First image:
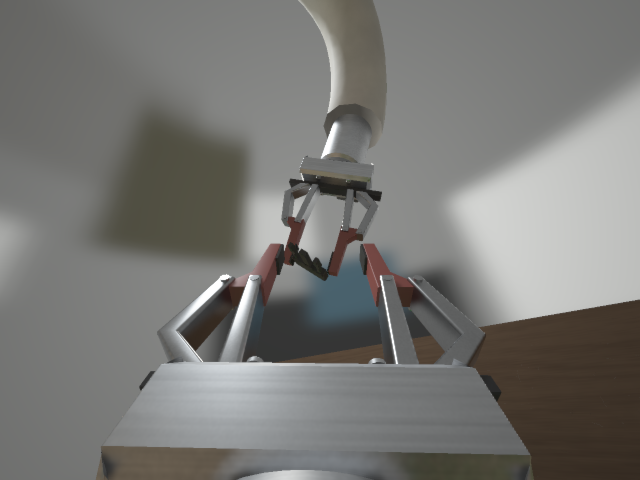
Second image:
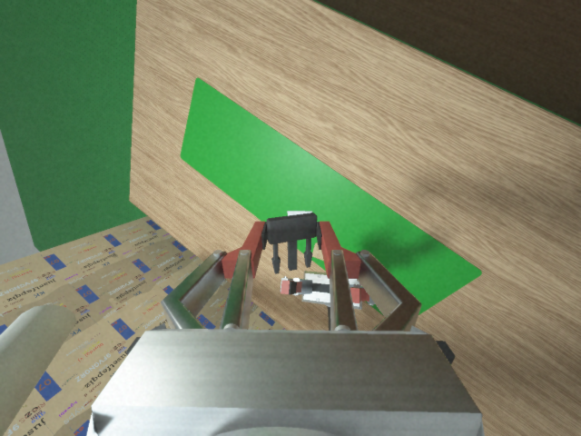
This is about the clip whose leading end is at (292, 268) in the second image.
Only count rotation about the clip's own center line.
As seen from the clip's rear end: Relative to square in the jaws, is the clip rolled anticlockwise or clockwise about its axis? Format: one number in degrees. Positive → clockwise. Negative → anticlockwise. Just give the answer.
-18.1

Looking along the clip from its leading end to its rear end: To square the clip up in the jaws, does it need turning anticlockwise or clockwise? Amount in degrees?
Anticlockwise, 18.1°
